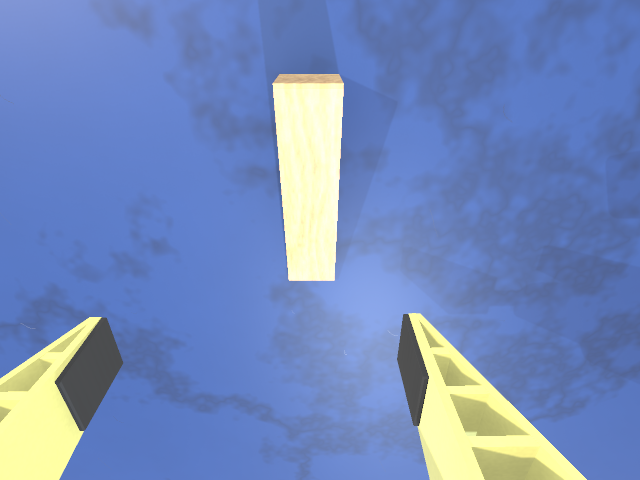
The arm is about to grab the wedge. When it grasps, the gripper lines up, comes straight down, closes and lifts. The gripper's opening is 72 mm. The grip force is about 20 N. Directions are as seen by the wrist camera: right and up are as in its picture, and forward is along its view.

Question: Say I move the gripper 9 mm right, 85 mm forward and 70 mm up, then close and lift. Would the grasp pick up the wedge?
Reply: Yes.

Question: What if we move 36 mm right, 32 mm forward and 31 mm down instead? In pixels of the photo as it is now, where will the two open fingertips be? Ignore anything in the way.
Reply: (274, 405) and (486, 402)

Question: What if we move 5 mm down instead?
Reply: (116, 360) and (399, 356)

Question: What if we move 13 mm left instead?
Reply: (62, 340) and (346, 337)

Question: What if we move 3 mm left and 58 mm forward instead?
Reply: (185, 302) and (361, 300)
